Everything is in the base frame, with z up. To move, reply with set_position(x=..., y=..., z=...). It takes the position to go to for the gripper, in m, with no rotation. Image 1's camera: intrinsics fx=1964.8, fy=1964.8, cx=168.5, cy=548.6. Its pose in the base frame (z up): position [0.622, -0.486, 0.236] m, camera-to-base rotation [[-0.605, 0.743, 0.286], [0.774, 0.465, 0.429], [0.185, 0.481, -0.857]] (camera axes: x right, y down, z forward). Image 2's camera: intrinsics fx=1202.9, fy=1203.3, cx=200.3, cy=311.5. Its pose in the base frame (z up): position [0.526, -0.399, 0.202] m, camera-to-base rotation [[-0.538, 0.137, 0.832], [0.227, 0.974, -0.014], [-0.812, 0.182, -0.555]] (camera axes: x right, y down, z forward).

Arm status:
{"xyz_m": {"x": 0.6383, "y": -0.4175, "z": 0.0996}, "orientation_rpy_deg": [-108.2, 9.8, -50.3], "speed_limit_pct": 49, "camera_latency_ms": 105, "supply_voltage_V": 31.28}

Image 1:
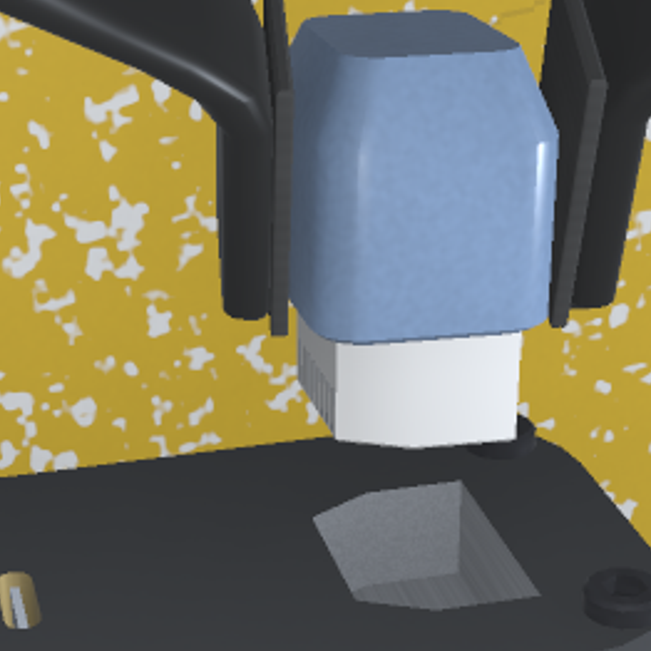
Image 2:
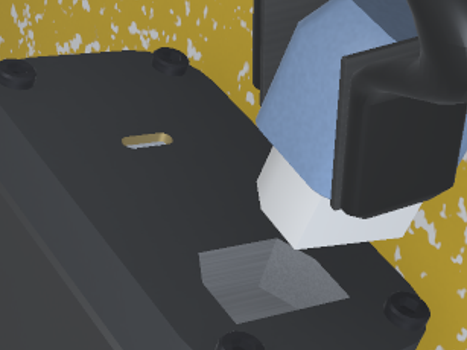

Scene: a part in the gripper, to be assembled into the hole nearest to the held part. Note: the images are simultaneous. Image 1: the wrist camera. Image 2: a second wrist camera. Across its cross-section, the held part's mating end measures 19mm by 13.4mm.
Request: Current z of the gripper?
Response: 0.0996 m
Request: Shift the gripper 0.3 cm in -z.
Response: set_position(x=0.6383, y=-0.4175, z=0.0966)
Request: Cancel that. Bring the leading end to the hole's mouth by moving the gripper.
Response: set_position(x=0.6458, y=-0.4109, z=0.1052)
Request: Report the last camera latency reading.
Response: 105 ms
